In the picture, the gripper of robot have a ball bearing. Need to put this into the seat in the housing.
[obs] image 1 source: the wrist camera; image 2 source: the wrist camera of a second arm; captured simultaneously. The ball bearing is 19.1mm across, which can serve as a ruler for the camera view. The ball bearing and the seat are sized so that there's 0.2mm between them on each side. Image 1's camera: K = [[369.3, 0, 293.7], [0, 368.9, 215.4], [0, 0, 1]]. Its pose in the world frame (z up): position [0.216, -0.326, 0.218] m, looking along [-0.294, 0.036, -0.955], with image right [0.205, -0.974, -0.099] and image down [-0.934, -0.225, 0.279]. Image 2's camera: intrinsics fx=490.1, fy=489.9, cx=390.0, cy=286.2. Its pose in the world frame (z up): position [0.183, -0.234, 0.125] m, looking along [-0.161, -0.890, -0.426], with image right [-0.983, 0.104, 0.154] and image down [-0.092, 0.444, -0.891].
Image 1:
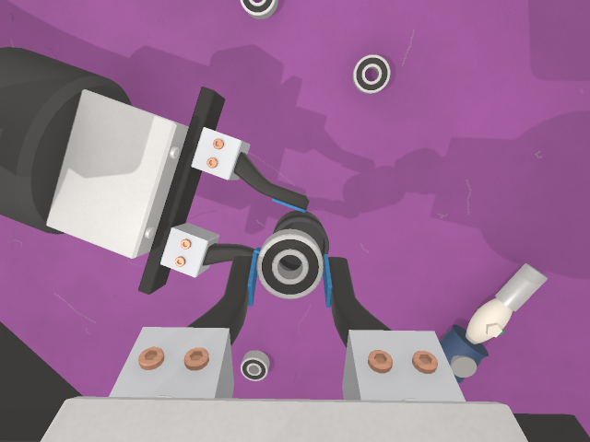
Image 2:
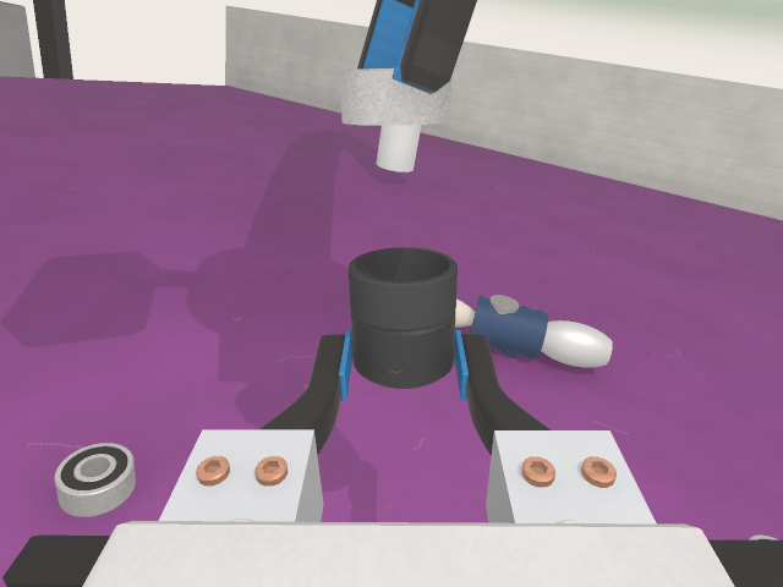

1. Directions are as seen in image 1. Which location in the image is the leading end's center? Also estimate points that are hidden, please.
(290, 259)

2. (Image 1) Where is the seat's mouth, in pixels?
(299, 246)

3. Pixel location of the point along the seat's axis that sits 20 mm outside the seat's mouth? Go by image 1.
(300, 259)

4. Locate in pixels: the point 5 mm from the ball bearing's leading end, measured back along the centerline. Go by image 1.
(290, 264)

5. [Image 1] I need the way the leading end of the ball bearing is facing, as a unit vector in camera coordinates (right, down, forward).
[-0.01, -0.14, 0.99]

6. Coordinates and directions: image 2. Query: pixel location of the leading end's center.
(396, 121)

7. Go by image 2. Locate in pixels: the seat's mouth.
(402, 263)

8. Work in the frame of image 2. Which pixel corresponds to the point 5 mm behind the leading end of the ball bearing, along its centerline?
(395, 91)

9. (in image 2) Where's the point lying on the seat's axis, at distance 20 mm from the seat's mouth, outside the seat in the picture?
(402, 165)

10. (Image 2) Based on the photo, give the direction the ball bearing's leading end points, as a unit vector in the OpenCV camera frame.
[0.02, 0.92, 0.38]

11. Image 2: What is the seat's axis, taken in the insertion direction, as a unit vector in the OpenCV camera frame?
[0.02, 0.92, 0.38]

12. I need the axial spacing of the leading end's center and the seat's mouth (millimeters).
28 mm

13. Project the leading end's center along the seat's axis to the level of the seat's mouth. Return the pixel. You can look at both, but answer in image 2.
(397, 270)

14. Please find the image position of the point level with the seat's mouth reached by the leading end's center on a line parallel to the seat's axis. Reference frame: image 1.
(290, 240)

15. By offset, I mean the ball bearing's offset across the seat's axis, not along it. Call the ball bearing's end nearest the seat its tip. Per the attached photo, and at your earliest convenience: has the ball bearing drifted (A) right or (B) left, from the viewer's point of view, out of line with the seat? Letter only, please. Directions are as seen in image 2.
B

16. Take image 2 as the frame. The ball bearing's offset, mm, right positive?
-1 mm

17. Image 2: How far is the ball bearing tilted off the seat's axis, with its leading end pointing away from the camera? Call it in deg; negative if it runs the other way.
-0.2

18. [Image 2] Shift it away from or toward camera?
Away

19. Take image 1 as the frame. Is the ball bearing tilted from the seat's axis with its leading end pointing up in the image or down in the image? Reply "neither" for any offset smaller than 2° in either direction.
neither
